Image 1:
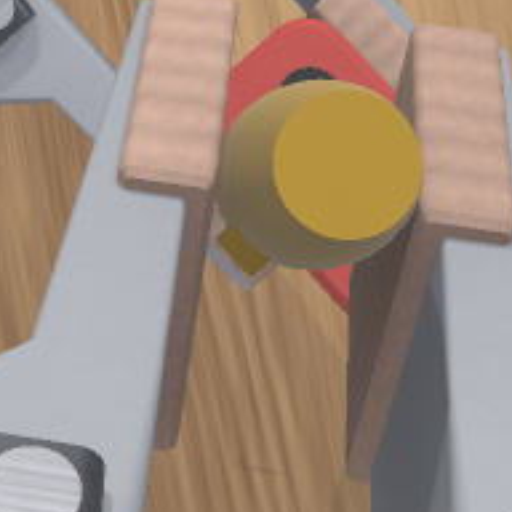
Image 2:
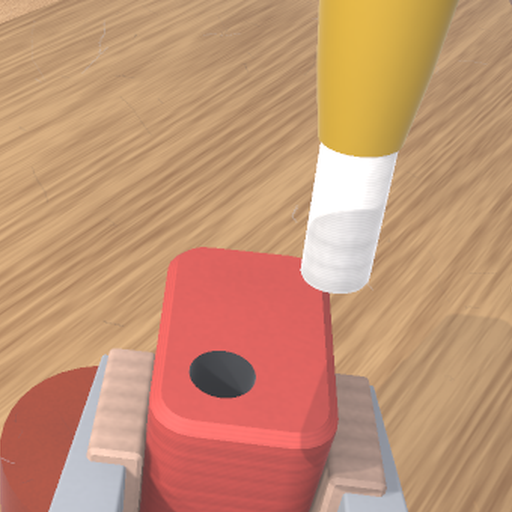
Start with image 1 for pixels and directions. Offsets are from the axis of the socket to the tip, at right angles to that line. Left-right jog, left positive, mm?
-4.0 mm
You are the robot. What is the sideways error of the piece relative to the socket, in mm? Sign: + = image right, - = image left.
-4.0 mm
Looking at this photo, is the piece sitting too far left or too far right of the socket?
It's sitting too far left.
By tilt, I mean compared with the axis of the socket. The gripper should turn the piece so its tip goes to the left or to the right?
So the tip goes to the right.
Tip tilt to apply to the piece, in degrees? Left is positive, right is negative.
-5°
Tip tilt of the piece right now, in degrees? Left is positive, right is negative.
+5°
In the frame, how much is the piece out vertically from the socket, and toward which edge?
9.4 mm, toward the bottom edge
